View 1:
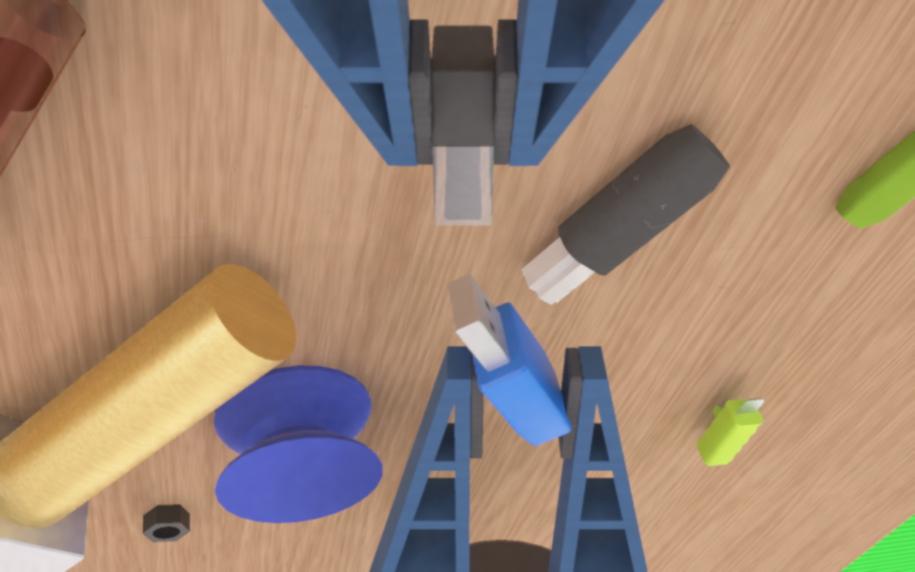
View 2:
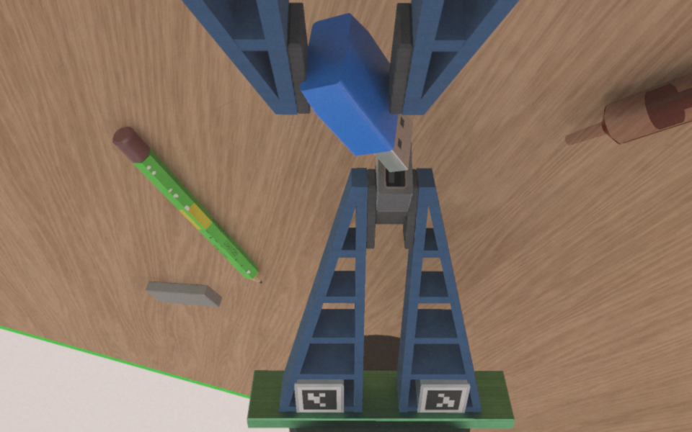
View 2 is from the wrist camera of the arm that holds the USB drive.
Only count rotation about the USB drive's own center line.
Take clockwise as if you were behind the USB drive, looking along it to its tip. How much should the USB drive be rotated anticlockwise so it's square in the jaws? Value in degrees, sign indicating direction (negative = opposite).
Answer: 8
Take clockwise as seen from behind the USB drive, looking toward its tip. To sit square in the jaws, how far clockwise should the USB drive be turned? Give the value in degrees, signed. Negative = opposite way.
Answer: -8
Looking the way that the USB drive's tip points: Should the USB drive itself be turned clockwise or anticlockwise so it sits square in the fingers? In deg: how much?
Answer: 8 degrees anticlockwise
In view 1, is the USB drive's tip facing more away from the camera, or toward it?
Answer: Toward
